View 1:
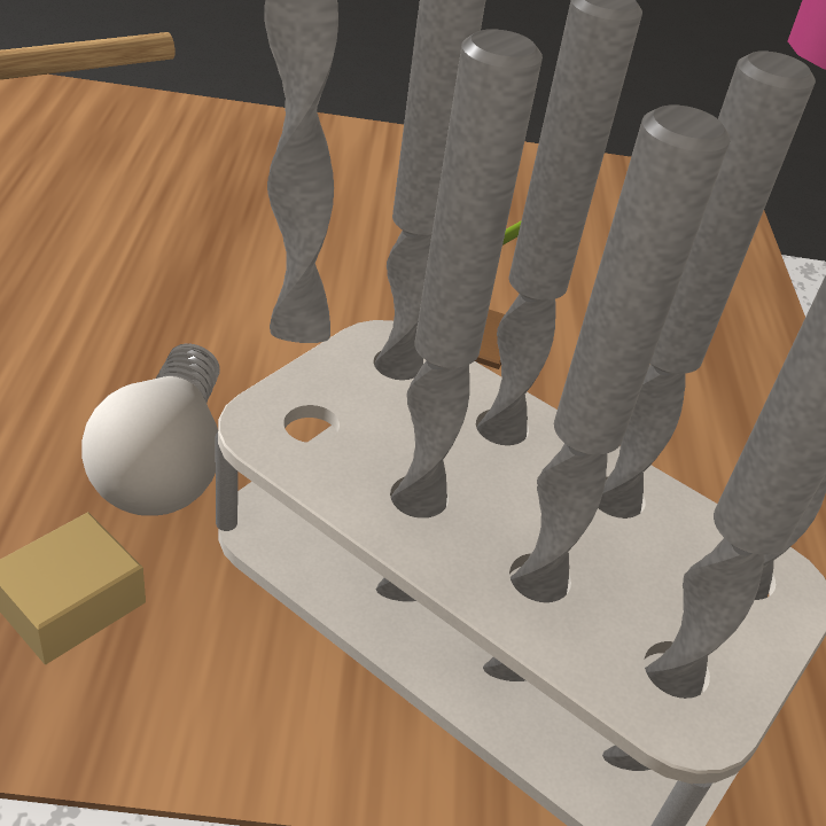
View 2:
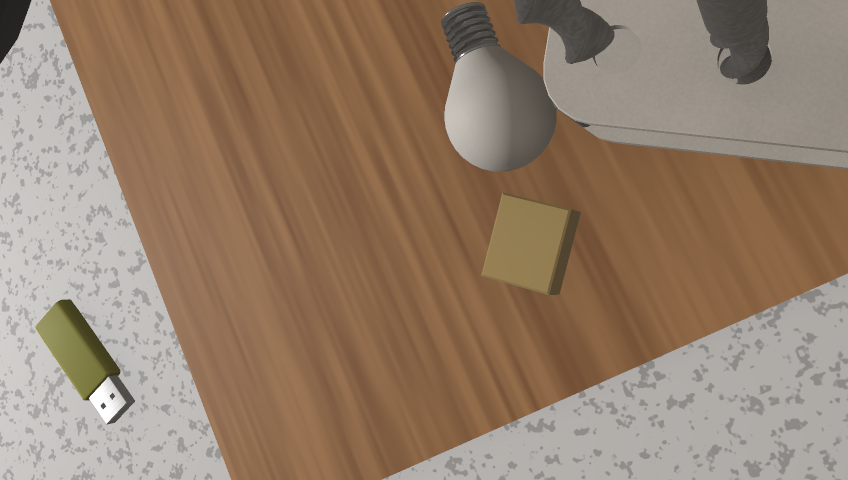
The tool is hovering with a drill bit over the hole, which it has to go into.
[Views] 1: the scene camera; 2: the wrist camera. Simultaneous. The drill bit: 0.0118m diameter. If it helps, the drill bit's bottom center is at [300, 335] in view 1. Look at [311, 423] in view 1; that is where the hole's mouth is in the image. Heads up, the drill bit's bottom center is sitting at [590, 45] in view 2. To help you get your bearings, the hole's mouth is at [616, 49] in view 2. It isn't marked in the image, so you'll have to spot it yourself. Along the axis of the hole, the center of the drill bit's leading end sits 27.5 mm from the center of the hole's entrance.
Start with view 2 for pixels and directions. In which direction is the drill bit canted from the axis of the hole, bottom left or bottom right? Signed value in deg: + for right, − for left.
4.6

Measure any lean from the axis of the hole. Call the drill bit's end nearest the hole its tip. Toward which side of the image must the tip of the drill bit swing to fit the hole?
Left

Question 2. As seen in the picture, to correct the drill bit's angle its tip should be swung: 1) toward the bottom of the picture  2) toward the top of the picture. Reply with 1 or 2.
2

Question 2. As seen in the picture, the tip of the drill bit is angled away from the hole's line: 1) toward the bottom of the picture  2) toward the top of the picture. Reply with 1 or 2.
1

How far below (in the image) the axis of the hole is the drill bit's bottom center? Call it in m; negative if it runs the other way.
0.0057

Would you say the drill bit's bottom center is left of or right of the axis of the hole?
Left

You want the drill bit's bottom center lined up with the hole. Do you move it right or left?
Right
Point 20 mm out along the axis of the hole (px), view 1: [317, 352]
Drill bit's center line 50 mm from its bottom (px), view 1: [301, 83]
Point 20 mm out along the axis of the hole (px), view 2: [600, 28]
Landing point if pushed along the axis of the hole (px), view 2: [613, 72]
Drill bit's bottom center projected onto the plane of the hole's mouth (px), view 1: [293, 436]

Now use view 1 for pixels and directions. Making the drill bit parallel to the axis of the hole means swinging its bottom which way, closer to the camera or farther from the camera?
Farther

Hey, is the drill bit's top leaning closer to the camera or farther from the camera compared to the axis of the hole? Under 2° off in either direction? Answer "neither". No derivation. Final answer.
Farther

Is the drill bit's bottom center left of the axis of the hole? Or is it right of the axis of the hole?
Left

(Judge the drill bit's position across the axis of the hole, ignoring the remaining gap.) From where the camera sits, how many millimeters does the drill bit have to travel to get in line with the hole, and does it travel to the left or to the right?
3.6 mm, to the right
